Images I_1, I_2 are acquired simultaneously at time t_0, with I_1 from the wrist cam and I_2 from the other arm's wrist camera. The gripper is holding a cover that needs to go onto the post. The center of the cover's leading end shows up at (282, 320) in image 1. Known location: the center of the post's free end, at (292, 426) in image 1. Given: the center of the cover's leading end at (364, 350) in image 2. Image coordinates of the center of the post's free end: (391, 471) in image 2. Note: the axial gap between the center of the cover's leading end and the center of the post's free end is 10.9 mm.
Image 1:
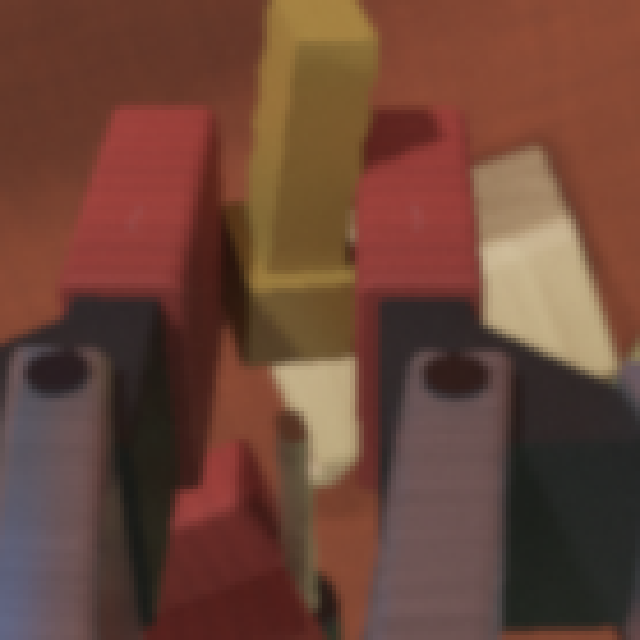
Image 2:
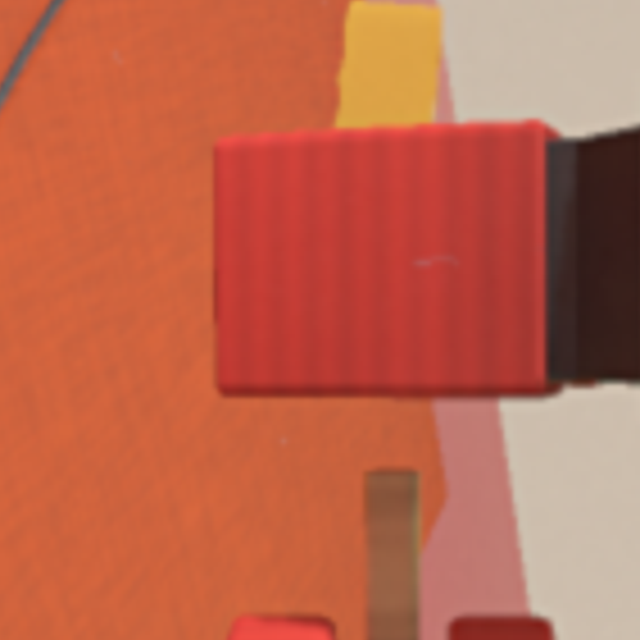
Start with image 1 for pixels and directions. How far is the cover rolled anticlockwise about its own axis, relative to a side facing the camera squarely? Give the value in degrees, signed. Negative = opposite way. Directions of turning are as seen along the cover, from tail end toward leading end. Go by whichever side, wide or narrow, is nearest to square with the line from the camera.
18
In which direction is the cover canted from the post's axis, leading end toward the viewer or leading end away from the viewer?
away
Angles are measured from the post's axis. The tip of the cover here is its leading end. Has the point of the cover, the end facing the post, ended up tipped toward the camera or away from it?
Away from it
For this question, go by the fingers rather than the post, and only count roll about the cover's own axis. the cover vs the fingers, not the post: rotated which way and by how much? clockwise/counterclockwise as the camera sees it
counterclockwise, 17°
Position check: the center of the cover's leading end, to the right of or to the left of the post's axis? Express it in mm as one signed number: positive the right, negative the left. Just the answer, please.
-0.4
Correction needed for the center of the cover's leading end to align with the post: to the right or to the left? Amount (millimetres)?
0.4 mm right
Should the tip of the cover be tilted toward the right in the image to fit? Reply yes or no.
yes
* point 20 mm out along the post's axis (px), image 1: (284, 251)
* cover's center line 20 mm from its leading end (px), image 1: (307, 137)
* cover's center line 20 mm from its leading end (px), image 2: (385, 134)
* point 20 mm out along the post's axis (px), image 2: (390, 248)
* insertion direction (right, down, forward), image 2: [0.00, 0.99, 0.17]
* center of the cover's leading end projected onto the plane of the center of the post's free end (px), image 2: (365, 471)
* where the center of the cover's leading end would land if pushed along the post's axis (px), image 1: (286, 410)
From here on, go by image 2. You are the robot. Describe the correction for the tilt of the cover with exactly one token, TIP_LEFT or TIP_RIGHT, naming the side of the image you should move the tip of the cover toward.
TIP_RIGHT
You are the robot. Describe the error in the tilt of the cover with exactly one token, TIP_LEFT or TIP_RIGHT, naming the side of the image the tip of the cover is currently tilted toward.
TIP_LEFT
